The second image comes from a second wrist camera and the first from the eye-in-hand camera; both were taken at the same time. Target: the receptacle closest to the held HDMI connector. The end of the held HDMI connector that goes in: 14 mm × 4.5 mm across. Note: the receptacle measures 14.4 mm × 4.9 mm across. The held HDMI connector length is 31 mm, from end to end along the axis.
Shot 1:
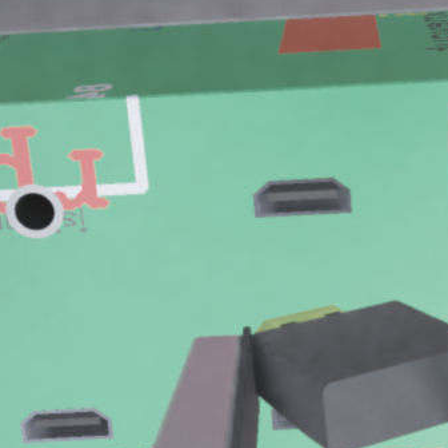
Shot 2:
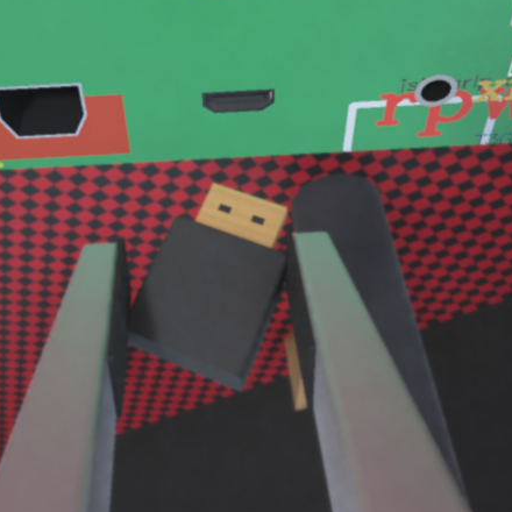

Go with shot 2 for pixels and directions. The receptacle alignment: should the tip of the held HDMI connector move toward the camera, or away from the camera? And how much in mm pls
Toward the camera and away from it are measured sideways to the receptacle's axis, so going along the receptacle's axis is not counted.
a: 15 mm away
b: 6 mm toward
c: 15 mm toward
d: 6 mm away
d
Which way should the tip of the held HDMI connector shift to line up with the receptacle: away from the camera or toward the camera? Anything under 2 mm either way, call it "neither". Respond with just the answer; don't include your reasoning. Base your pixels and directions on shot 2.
Away
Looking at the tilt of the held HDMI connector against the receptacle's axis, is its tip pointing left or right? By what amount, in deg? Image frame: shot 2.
Right, 26.5 degrees
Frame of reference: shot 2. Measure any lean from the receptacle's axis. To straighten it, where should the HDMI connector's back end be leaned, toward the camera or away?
It should be leaned toward the camera.
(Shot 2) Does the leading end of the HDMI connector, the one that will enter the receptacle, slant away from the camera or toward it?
toward
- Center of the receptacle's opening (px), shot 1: [302, 197]
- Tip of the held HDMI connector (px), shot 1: [300, 328]
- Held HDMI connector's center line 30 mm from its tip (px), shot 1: [410, 395]
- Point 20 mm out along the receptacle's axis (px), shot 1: [297, 247]
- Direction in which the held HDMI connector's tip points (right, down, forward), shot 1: [-0.43, -0.06, 0.90]
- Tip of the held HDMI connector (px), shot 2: [250, 200]
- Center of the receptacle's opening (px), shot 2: [238, 101]
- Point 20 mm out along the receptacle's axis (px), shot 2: [246, 170]
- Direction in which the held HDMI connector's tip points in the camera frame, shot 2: [0.40, -0.75, 0.54]
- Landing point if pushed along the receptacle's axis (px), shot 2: [236, 80]
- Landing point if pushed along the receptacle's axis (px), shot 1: [306, 232]
